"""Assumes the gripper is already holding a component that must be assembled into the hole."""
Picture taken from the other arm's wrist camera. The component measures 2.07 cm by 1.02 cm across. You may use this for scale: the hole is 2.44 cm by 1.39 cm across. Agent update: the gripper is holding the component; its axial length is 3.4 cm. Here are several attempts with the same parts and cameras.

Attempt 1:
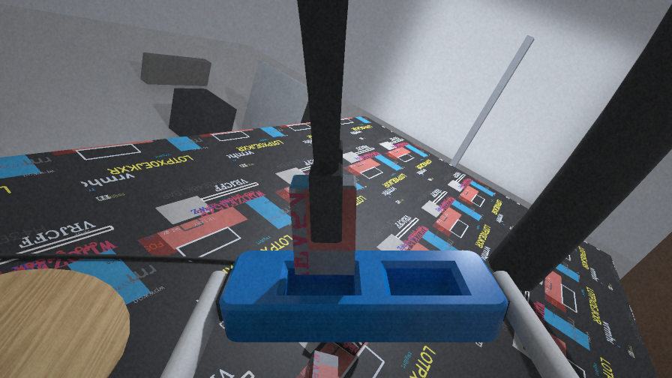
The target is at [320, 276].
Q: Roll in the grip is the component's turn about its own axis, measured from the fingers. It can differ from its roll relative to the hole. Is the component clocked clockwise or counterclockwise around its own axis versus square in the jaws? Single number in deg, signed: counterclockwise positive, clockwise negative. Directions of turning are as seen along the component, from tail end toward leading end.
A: 0
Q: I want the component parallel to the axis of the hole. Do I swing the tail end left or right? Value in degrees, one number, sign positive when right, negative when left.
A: 0
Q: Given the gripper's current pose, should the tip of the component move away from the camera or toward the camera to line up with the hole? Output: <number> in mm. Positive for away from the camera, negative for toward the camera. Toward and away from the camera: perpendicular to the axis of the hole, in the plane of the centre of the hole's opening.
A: -3
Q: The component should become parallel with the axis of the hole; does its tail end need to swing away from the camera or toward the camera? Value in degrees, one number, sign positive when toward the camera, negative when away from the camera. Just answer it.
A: 2
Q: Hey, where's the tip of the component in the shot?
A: [325, 266]
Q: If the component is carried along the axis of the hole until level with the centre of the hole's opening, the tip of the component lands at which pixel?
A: [325, 270]
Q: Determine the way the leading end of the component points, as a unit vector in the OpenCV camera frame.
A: [0.00, 0.91, 0.42]

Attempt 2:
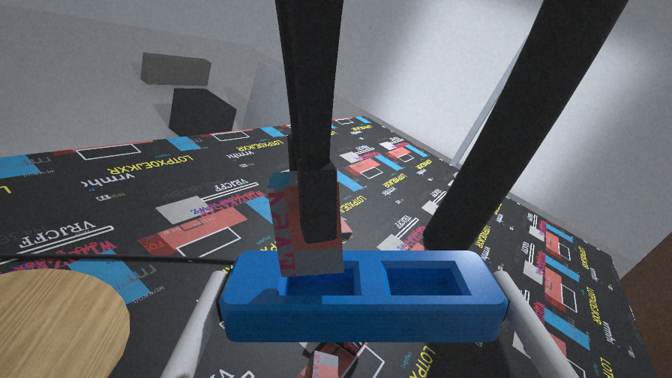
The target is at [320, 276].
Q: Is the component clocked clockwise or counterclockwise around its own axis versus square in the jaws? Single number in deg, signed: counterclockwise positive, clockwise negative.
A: -11
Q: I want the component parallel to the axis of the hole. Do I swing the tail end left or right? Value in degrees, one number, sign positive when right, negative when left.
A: 3
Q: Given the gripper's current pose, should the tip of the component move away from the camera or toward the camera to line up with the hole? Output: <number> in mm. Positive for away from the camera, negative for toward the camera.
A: 1
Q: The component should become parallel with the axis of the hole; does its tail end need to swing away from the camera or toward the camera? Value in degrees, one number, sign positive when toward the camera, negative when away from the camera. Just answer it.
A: 1
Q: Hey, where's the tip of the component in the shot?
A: [313, 266]
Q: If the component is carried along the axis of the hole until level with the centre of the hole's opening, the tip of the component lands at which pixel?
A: [313, 278]
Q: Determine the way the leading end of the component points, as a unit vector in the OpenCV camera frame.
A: [0.06, 0.90, 0.44]

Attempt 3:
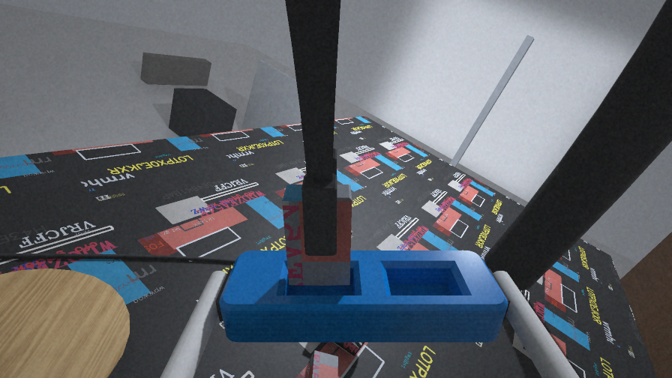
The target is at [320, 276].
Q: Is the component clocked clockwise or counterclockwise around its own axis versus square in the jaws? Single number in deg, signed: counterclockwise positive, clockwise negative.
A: 0
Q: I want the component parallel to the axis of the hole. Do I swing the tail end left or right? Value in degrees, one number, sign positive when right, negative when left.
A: 0
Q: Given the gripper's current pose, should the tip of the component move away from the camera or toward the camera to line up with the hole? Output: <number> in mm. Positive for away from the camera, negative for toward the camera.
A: 0
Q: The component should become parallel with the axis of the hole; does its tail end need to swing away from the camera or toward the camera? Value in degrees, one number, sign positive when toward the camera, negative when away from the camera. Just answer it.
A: 0
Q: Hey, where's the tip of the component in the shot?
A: [320, 276]
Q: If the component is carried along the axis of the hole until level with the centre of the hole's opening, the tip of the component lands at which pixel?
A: [320, 276]
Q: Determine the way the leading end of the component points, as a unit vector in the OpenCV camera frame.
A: [0.00, 0.89, 0.45]

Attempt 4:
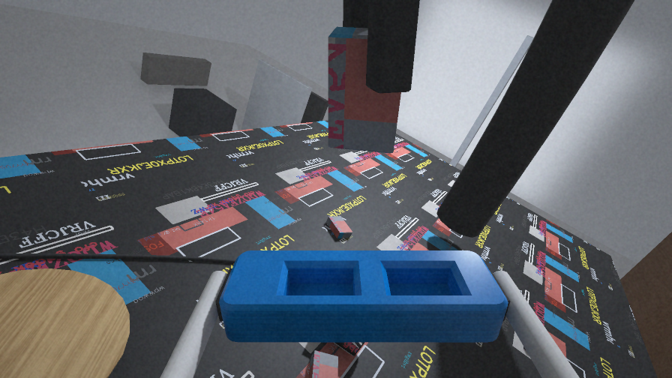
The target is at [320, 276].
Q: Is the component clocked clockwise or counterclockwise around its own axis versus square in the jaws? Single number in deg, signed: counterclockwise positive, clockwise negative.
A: -23
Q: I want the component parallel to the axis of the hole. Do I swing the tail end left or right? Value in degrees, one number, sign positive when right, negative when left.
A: -1
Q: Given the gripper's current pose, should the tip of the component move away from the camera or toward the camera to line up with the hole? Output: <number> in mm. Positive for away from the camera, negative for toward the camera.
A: -14
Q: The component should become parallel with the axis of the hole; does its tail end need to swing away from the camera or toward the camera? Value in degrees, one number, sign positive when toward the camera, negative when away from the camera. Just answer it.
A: -10
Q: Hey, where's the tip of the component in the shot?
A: [362, 143]
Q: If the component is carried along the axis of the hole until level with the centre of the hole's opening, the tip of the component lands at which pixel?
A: [357, 253]
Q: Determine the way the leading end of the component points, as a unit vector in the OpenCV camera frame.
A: [-0.01, 0.80, 0.60]

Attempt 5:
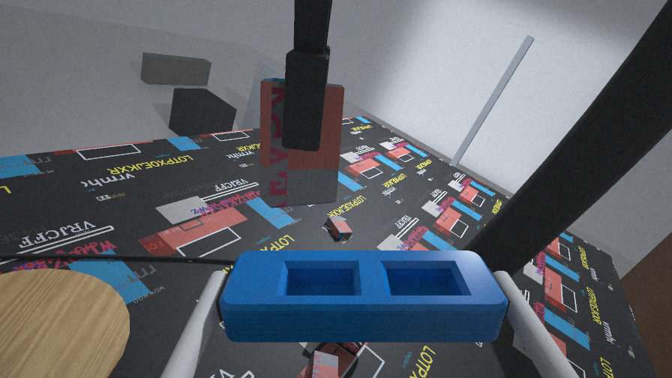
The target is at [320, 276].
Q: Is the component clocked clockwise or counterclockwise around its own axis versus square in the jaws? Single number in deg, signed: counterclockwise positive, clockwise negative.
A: 27
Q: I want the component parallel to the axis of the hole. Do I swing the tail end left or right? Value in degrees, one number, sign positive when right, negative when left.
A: -5
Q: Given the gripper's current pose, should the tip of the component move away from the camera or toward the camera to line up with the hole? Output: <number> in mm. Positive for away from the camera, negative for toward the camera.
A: 3
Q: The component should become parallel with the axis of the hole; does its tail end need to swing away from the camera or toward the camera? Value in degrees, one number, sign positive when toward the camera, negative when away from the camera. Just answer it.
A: 12
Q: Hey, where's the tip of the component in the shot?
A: [297, 201]
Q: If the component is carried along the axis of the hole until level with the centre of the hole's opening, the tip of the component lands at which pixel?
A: [302, 284]
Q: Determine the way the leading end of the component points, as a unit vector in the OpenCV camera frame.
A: [-0.07, 0.97, 0.25]

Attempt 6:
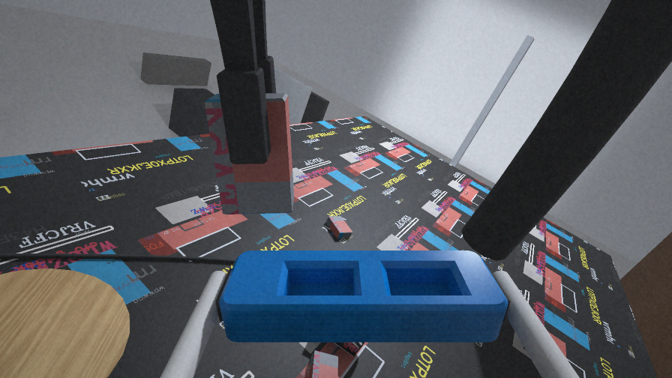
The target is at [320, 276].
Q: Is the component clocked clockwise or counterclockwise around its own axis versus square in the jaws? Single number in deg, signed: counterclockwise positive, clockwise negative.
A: 0
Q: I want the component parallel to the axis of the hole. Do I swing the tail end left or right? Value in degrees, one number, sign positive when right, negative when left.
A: 0
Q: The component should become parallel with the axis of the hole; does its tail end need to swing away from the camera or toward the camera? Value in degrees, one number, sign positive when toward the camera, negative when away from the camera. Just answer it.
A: 2
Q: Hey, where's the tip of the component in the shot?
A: [260, 207]
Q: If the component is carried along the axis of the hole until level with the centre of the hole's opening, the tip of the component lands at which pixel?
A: [268, 277]
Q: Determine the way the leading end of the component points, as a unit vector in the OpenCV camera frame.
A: [0.00, 0.91, 0.42]

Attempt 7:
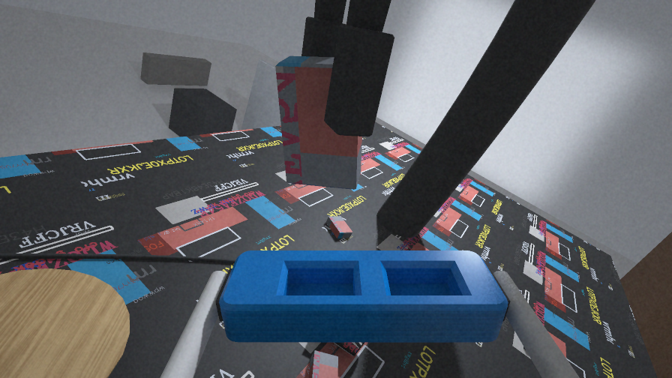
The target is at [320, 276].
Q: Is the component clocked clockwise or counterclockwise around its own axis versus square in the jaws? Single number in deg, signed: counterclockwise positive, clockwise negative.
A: -31
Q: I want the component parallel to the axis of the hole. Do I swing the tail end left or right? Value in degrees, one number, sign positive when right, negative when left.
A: 1
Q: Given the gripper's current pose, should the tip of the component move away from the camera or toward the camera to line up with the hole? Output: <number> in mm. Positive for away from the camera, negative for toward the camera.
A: 0
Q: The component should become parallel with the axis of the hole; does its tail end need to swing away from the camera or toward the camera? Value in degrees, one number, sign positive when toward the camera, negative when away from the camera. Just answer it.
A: -4
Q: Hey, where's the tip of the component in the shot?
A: [324, 179]
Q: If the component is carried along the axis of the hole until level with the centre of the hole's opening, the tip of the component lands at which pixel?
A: [326, 276]
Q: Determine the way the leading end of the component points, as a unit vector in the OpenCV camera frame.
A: [0.01, 0.85, 0.52]

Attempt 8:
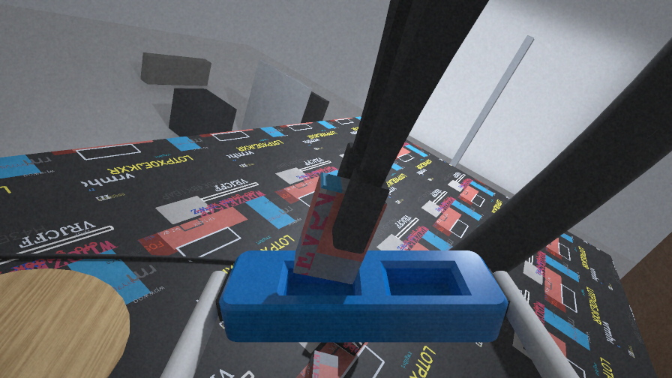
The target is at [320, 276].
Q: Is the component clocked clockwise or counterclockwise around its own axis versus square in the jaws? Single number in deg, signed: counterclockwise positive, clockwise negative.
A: 0
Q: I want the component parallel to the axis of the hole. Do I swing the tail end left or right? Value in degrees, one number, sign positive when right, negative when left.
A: -17
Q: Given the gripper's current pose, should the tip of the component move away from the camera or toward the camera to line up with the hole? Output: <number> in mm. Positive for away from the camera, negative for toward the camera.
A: 0
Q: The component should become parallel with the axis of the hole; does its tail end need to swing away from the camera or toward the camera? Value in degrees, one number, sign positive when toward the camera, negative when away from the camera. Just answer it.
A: -1
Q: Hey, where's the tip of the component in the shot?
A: [322, 269]
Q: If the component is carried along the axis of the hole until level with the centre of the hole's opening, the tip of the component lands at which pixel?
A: [322, 277]
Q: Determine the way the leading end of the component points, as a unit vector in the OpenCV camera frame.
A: [-0.30, 0.85, 0.43]
